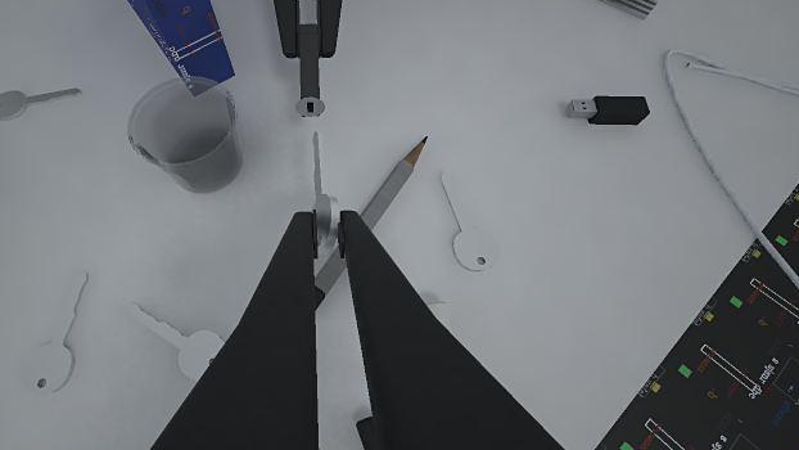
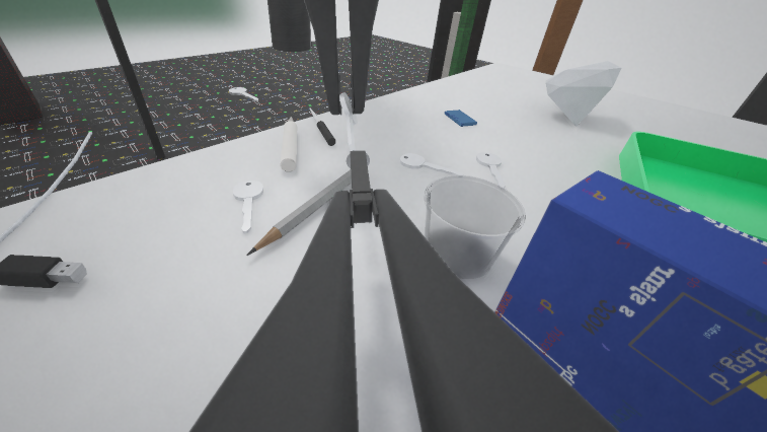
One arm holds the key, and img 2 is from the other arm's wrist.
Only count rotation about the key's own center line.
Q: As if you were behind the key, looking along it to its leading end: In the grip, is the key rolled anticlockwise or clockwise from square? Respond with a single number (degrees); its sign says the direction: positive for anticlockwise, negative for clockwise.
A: -23
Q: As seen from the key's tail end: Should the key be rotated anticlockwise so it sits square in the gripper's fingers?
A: yes
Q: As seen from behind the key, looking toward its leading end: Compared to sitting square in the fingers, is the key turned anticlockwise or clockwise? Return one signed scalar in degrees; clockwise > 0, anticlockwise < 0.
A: +23
